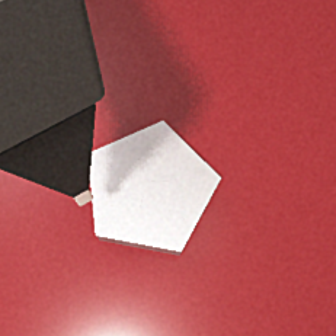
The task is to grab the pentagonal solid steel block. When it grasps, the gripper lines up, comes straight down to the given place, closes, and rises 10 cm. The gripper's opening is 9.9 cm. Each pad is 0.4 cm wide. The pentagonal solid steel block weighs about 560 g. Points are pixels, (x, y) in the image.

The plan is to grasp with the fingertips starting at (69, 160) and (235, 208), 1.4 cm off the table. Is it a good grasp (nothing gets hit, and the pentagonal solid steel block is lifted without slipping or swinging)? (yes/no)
yes
